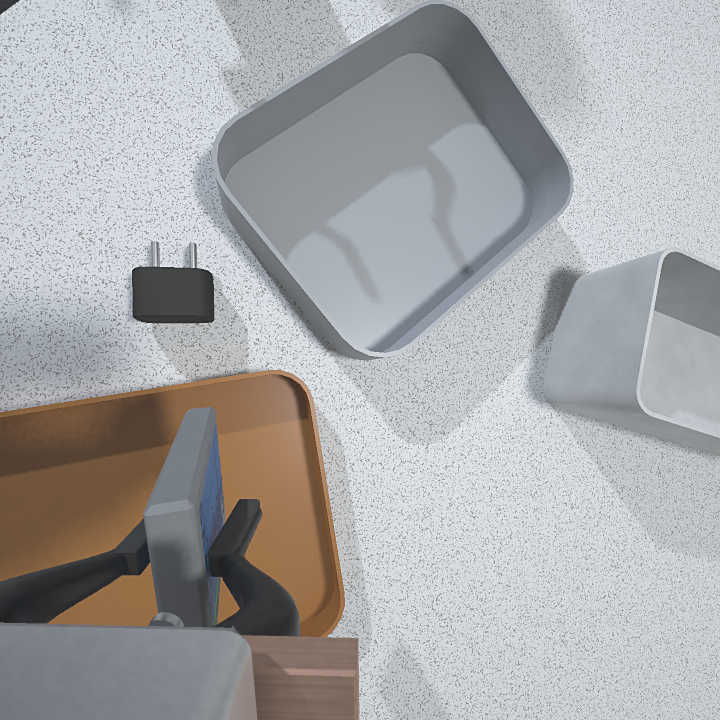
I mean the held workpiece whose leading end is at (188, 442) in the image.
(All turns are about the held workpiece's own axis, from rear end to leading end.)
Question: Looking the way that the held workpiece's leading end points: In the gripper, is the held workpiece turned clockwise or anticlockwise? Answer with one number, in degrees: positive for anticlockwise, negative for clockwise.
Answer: -18

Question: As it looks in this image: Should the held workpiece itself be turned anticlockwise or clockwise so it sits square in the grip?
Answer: clockwise
